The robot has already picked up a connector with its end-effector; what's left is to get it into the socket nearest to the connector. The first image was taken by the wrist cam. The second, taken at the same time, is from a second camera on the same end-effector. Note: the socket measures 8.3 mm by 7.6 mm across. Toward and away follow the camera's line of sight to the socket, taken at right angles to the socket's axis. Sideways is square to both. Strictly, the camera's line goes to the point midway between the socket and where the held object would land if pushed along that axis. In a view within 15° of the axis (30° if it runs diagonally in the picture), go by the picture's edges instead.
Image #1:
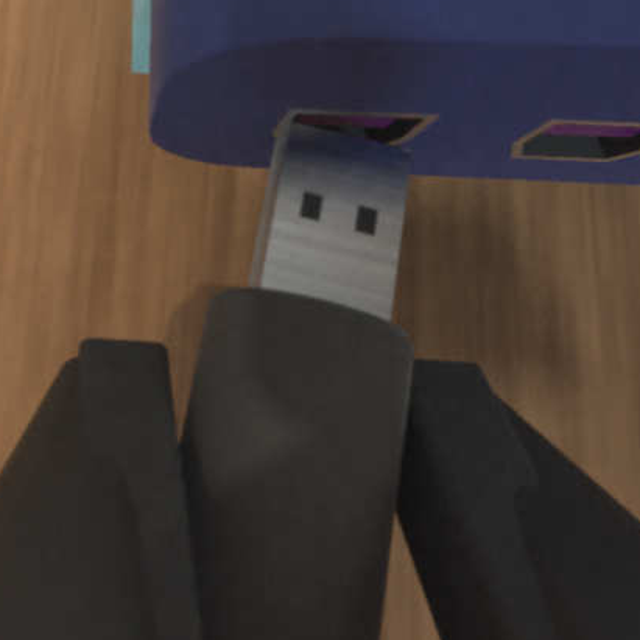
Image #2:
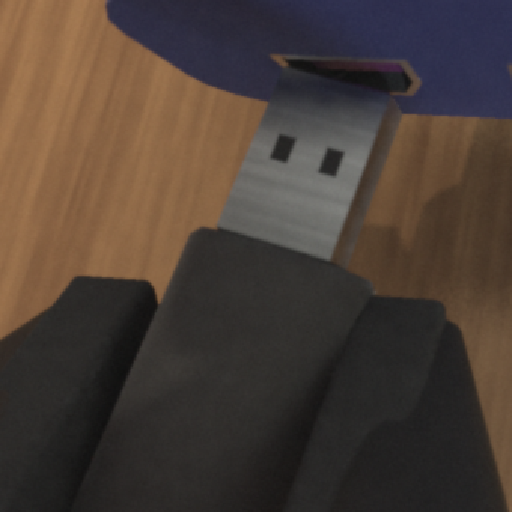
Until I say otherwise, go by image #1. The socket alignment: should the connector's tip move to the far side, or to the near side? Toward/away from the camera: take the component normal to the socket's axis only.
near side
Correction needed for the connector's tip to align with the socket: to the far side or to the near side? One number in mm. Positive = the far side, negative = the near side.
-0.9
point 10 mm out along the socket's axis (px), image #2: [334, 215]
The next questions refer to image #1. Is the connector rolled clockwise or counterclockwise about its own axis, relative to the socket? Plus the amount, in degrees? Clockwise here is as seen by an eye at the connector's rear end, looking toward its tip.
clockwise, 2 degrees
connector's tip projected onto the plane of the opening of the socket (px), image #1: [333, 135]
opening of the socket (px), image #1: [344, 131]
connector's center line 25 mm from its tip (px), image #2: [209, 457]
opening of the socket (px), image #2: [354, 76]
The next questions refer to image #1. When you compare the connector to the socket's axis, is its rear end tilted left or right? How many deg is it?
left, 11 degrees
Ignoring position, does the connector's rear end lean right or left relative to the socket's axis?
left
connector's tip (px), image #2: [350, 94]
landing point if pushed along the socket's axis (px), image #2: [352, 80]
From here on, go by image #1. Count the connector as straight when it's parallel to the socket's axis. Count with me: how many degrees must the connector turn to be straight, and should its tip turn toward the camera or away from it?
6 degrees, toward the camera.
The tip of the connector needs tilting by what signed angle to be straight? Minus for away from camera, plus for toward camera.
+6°
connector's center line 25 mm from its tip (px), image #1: [273, 525]
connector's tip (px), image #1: [334, 150]
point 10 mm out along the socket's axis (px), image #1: [353, 275]
